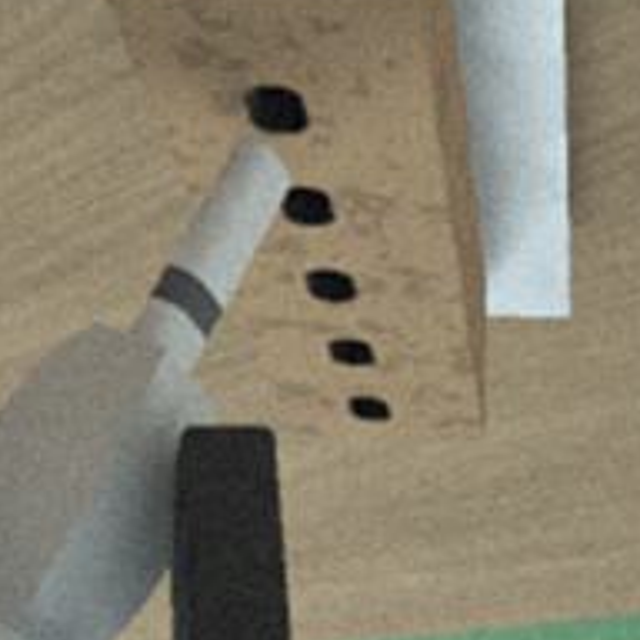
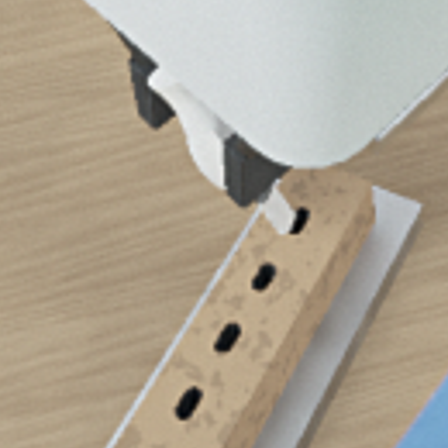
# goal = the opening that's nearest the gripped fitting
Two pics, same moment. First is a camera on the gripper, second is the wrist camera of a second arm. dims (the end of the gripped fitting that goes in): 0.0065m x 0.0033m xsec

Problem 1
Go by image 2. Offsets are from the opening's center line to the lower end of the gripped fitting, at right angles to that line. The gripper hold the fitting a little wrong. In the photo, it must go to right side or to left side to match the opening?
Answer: Right side
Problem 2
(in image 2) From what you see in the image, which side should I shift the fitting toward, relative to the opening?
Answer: The right
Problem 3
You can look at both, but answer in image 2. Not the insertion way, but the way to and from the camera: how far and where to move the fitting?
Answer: 1.4 mm farther from the camera
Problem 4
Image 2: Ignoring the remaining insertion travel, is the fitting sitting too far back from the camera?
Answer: No.
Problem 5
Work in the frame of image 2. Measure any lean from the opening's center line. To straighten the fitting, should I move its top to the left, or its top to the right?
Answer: Top to the right
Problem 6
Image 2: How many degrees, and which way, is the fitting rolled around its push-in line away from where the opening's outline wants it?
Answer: 12° counterclockwise.
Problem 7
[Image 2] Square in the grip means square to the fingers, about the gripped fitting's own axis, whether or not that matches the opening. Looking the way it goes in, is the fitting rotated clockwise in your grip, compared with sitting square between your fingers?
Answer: No
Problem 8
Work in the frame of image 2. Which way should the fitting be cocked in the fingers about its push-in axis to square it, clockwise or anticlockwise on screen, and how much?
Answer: clockwise, 30°
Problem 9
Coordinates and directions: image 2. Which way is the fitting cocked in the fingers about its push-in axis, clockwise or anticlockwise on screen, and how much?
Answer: anticlockwise, 30°
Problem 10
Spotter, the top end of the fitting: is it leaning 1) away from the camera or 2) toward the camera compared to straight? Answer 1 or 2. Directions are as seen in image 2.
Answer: 1
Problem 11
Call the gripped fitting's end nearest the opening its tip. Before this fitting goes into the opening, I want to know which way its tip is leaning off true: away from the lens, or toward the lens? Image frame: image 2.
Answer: Toward the lens
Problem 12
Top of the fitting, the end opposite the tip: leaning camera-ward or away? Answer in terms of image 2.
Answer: Away
